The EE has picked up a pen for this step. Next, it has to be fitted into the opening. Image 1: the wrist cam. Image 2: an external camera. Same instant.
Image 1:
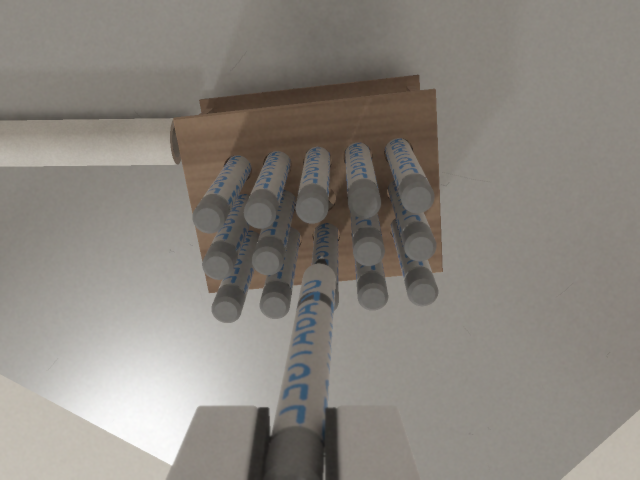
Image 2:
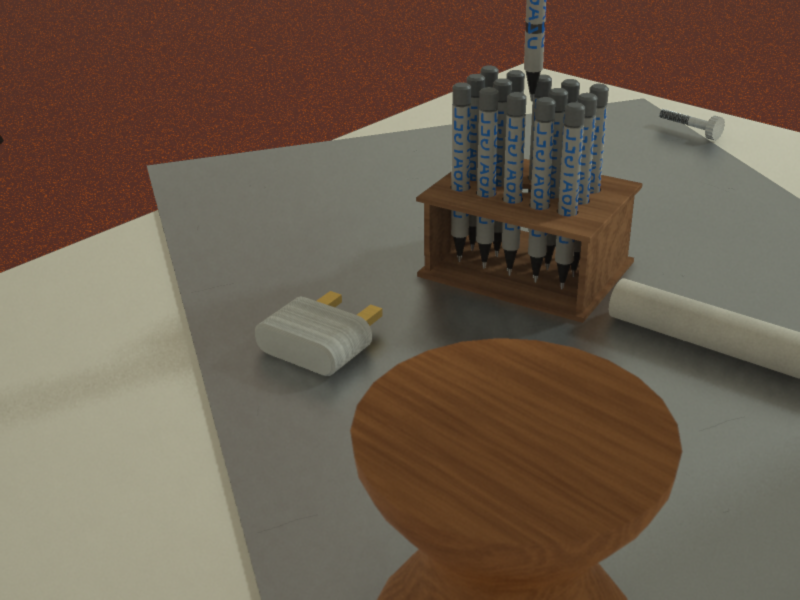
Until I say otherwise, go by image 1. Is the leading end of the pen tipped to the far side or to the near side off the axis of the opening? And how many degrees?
Far side, 2.9°
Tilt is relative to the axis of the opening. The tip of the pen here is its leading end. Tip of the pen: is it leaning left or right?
Right.
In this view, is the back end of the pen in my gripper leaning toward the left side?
Yes
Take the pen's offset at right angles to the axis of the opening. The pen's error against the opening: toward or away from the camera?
Away
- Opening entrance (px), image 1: (322, 199)
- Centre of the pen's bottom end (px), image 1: (322, 257)
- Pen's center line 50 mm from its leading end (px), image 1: (310, 348)
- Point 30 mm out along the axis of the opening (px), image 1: (319, 231)
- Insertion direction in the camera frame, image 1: [0.03, -0.37, 0.93]
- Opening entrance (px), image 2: (525, 188)
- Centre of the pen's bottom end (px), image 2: (531, 101)
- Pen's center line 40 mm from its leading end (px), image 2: (535, 12)
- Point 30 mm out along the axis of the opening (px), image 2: (528, 126)
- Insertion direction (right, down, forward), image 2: [0.02, 0.86, 0.51]
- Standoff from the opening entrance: 40 mm
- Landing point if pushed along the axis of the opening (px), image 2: (527, 184)
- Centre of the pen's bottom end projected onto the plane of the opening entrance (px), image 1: (324, 209)
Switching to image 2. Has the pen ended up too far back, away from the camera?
Yes
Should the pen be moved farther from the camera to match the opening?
No
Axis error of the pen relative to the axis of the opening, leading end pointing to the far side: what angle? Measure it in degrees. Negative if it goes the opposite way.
3.3
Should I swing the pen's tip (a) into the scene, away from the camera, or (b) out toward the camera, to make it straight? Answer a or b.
b
